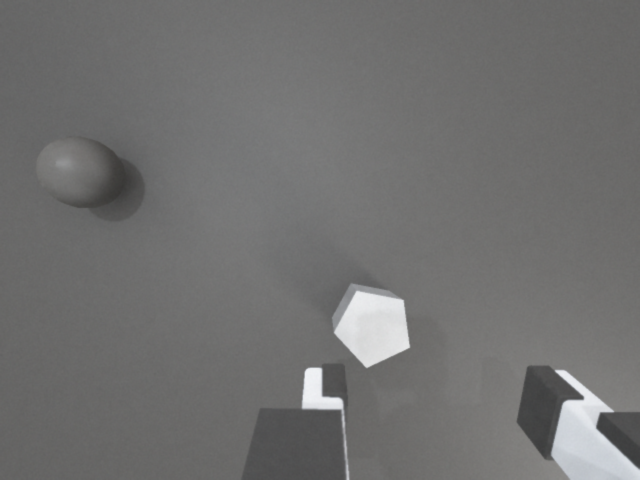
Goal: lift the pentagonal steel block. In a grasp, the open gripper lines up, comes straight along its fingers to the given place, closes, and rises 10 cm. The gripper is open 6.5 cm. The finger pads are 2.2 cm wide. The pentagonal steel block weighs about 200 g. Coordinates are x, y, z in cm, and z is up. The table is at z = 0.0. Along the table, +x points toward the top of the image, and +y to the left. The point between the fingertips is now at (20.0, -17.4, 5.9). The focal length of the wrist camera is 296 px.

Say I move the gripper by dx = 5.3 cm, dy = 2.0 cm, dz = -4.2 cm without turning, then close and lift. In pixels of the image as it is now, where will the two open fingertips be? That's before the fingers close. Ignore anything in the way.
(299, 249) and (425, 249)

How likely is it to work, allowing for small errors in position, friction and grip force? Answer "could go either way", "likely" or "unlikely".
unlikely

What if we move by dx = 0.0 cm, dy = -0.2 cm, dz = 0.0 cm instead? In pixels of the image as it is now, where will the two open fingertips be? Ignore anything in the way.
(348, 392) and (525, 394)

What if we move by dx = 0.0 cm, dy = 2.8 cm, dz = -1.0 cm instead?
(271, 380) and (433, 382)

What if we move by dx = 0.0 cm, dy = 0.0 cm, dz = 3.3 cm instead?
(353, 456) and (608, 459)

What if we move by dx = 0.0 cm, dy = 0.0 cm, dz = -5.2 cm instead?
(337, 345) and (456, 346)
